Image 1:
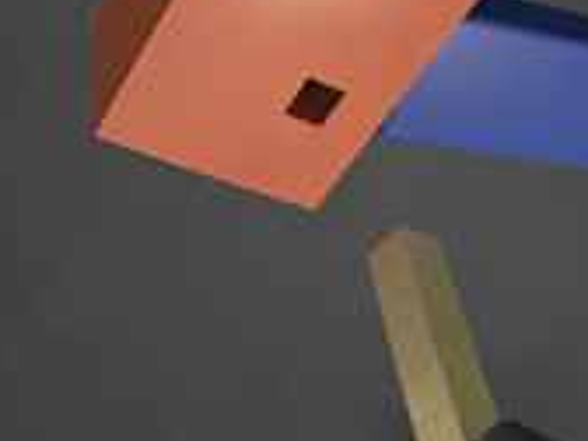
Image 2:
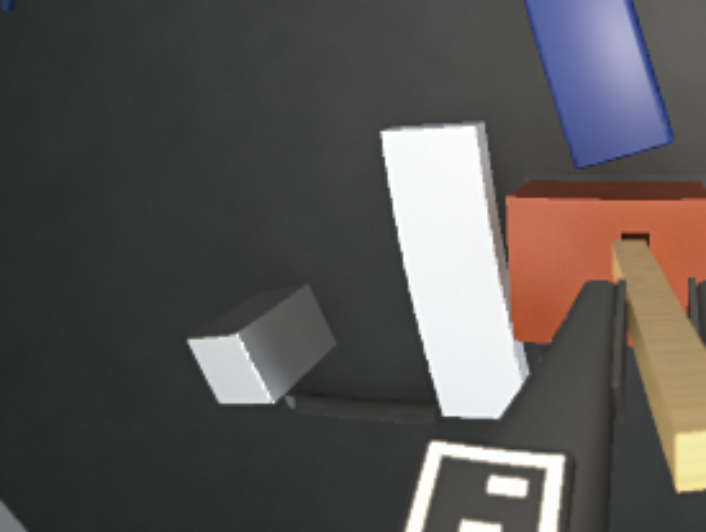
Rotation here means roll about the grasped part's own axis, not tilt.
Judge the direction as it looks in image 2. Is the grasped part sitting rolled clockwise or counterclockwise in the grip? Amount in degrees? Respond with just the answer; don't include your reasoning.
0°

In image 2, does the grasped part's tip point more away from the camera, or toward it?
away

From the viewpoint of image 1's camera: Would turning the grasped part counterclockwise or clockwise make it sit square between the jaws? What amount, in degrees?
0°
